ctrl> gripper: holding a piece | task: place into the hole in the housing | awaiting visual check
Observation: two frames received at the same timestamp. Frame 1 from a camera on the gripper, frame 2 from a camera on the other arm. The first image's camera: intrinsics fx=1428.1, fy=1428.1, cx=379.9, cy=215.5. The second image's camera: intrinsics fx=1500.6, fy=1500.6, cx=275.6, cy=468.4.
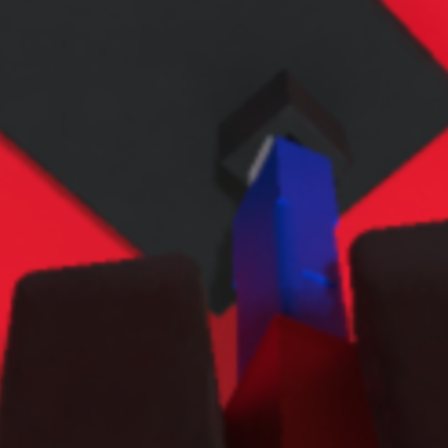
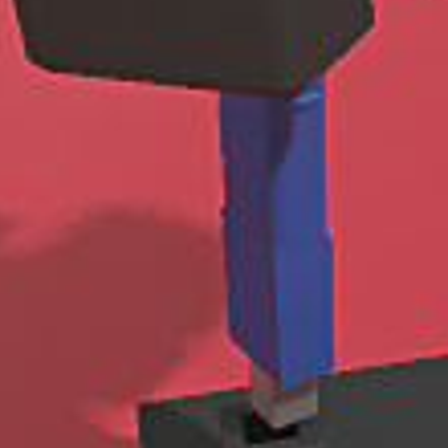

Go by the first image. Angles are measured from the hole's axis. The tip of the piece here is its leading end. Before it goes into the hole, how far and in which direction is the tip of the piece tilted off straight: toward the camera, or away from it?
3° away from the camera
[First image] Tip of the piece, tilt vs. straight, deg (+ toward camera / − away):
-3°
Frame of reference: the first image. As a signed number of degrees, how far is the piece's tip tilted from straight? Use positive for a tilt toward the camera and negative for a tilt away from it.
-3°
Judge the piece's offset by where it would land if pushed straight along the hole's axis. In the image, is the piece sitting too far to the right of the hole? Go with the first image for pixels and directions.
No
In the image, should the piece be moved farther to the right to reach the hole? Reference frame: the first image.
Yes
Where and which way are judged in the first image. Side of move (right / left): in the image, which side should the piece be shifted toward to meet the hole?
Right
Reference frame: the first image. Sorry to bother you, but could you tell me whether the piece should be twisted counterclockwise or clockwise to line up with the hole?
Clockwise
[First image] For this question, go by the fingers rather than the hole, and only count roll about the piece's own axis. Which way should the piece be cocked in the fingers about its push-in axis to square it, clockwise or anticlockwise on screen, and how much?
anticlockwise, 31°
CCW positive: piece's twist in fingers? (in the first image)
-31°
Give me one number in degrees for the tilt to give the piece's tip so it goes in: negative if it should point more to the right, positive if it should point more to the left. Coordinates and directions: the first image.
+2°
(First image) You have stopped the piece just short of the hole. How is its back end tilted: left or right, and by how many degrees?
Left, 2°
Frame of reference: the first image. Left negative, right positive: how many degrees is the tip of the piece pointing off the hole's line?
2°
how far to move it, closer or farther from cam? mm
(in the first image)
farther, 1.2 mm
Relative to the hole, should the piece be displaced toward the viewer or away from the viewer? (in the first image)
Away from the viewer
